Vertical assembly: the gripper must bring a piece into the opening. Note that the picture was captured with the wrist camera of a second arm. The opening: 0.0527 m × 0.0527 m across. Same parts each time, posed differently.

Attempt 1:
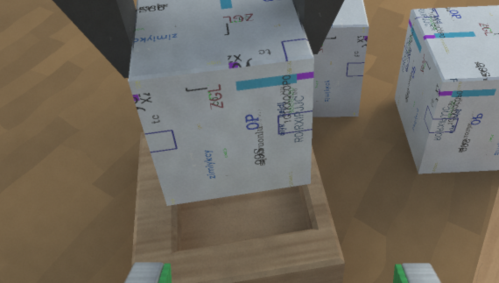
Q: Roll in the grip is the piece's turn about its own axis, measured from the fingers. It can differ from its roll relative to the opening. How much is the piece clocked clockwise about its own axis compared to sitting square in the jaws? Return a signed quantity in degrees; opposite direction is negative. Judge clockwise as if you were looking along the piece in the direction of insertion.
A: 0

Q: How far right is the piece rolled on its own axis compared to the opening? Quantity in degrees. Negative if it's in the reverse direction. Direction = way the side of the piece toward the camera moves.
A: 0

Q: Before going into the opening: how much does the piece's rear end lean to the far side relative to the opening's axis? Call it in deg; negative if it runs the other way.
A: 0

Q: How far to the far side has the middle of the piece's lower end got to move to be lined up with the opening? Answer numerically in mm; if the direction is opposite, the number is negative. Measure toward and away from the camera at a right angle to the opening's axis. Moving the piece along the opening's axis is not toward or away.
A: 0.0

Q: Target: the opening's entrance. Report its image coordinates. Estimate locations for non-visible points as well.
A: [238, 181]

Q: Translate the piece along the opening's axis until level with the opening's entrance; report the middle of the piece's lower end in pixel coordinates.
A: [238, 181]

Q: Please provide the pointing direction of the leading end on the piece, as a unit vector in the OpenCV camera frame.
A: [0.03, 0.75, 0.66]

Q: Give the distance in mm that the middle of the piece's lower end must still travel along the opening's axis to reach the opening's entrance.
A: 25.4 mm

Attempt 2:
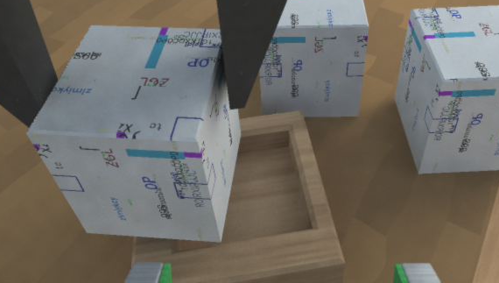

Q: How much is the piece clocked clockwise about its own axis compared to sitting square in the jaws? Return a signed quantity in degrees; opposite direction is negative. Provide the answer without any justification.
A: 14

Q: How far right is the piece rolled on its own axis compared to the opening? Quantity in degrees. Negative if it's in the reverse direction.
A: -14

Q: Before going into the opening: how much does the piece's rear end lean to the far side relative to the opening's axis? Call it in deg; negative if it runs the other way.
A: -2

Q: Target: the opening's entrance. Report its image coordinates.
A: [238, 181]

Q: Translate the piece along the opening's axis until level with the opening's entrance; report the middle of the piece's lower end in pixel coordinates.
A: [174, 193]

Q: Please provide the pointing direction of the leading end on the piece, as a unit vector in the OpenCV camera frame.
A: [0.03, 0.73, 0.69]

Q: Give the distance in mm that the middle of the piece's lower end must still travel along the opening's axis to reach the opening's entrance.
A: 8.7 mm

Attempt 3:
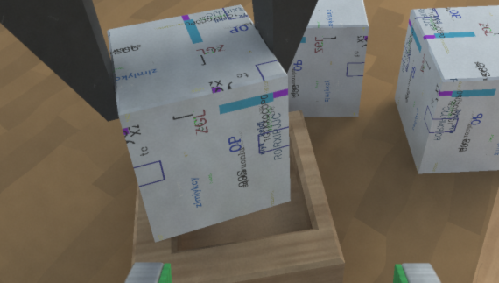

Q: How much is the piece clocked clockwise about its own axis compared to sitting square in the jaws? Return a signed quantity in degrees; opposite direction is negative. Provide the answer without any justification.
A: 0

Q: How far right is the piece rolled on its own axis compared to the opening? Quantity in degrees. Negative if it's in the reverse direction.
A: 11

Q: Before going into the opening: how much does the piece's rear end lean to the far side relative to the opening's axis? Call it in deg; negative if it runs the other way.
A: 6

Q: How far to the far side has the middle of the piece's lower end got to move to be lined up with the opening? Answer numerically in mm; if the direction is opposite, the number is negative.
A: 1.9

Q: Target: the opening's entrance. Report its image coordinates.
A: [238, 181]

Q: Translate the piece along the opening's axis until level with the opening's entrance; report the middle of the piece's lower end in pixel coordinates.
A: [212, 190]

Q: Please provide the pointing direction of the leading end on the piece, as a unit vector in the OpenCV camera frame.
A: [0.03, 0.82, 0.58]

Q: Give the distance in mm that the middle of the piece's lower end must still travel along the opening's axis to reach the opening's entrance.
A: 11.2 mm

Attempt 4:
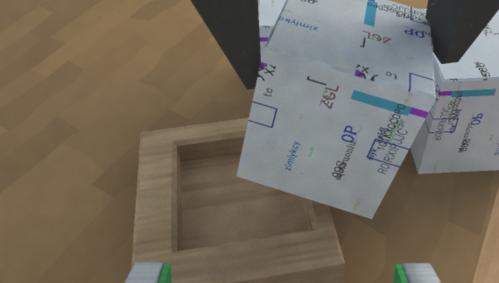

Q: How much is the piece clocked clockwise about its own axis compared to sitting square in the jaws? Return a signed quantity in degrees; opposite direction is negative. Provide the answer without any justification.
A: 23

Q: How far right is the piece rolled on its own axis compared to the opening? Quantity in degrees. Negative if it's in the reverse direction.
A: -23

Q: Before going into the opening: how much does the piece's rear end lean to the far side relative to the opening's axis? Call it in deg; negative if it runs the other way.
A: 2

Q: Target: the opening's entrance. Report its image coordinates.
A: [238, 181]

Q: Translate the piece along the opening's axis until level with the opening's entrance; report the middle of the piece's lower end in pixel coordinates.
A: [313, 178]

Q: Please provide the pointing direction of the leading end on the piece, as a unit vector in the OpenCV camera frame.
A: [-0.19, 0.77, 0.61]

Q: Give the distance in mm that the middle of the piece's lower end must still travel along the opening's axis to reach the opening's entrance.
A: 18.7 mm

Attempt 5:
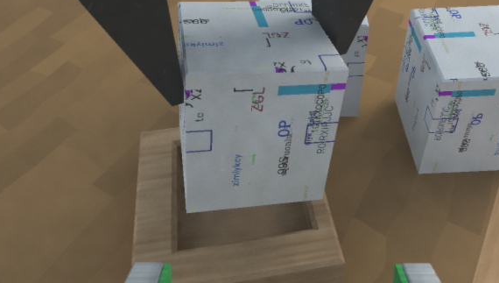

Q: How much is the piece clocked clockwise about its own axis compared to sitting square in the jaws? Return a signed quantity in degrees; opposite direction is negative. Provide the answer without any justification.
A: 11

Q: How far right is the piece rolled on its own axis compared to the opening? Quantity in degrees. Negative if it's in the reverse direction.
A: 3

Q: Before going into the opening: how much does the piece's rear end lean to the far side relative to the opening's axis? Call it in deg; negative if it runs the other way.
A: 8

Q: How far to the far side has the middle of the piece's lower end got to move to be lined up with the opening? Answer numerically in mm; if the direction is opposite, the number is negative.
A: -0.5

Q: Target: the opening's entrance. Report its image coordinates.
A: [238, 181]

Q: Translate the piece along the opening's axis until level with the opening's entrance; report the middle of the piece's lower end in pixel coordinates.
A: [247, 179]

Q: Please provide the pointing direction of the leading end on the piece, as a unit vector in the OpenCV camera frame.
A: [-0.10, 0.84, 0.53]

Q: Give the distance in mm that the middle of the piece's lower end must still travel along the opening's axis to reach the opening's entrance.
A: 12.7 mm
